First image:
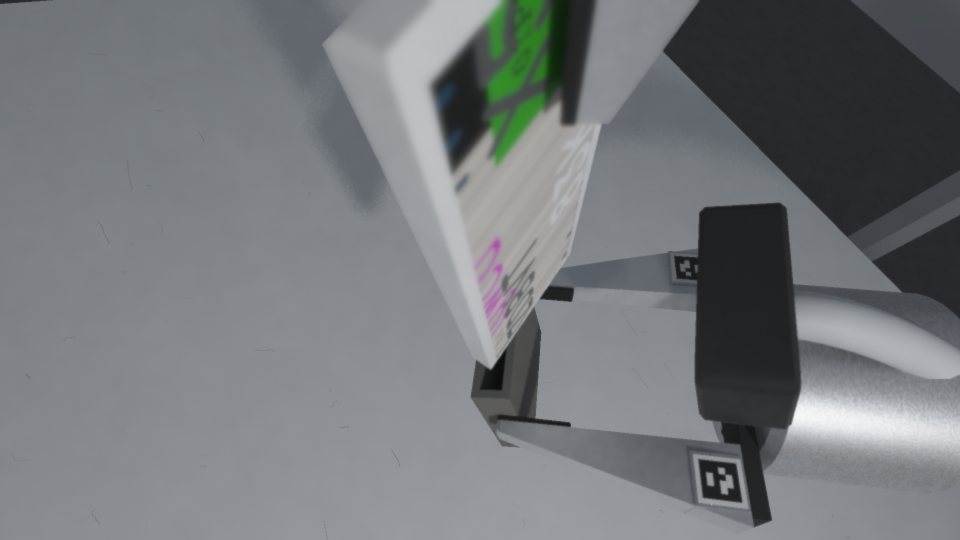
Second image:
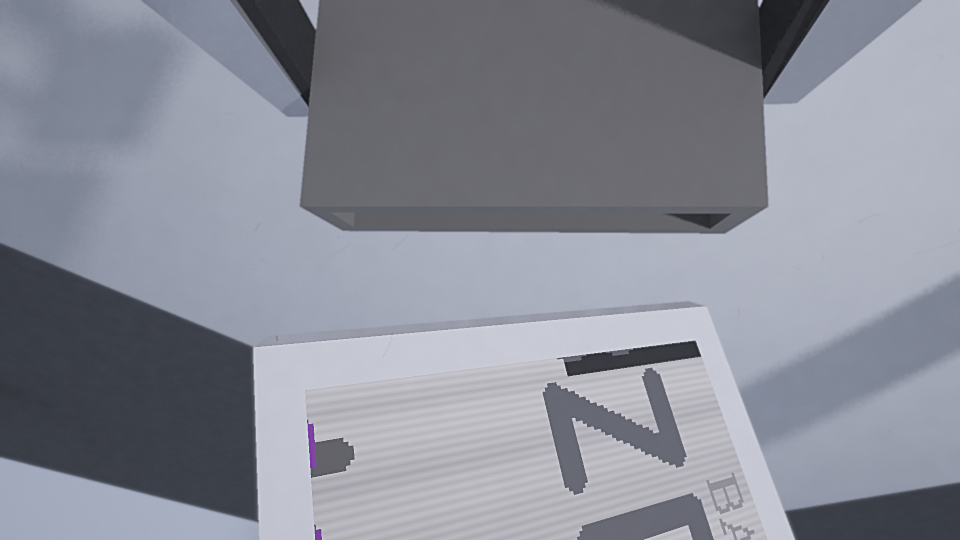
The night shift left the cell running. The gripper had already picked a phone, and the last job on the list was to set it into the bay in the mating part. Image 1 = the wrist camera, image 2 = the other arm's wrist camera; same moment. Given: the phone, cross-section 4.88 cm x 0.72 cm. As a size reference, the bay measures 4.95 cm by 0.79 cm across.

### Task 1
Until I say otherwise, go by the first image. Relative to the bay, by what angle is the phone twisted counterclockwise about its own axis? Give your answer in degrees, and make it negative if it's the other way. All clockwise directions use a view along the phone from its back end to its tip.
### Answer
-30
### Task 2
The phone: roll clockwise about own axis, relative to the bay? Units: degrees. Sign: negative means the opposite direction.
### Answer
30
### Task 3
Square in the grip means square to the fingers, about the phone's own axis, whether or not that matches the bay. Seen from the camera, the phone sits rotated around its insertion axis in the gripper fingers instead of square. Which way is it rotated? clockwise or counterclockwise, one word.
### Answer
clockwise
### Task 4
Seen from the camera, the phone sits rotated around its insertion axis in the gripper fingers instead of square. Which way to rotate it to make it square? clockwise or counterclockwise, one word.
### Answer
counterclockwise
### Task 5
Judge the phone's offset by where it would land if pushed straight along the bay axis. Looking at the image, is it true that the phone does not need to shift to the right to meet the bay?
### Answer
Yes
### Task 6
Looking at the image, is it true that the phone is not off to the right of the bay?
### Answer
No
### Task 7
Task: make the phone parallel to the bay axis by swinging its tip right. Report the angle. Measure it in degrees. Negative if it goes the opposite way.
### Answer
4
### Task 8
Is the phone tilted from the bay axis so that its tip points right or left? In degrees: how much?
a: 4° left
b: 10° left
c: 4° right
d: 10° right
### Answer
a
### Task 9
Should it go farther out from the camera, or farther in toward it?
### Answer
Farther out from the camera, 3.9 mm.
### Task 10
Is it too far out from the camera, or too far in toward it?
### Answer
Too far in toward the camera, 3.9 mm.
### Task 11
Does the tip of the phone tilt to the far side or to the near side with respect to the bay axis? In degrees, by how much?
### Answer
far side, 18°
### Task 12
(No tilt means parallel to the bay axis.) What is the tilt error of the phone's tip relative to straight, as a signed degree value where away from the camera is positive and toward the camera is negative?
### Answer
+18°
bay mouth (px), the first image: [498, 326]
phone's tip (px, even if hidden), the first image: [522, 305]
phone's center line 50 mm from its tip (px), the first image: [523, 246]
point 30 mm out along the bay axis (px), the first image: [479, 280]
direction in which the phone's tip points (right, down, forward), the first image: [0.08, 0.35, 0.93]
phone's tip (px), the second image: [508, 322]
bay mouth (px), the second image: [521, 220]
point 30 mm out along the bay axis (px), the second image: [515, 458]
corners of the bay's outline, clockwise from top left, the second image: [330, 212], [731, 213], [710, 228], [353, 226]
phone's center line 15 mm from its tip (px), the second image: [542, 473]
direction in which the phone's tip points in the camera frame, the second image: [-0.19, -0.92, 0.35]
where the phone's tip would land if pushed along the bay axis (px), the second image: [512, 195]
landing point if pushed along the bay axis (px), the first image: [529, 325]
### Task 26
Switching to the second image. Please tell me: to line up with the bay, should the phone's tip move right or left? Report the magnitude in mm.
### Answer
right, 1.2 mm
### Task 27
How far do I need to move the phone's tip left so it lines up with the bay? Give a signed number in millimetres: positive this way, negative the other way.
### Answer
-1.2
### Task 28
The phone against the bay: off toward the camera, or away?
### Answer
toward the camera
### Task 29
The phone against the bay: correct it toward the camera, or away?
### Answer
away
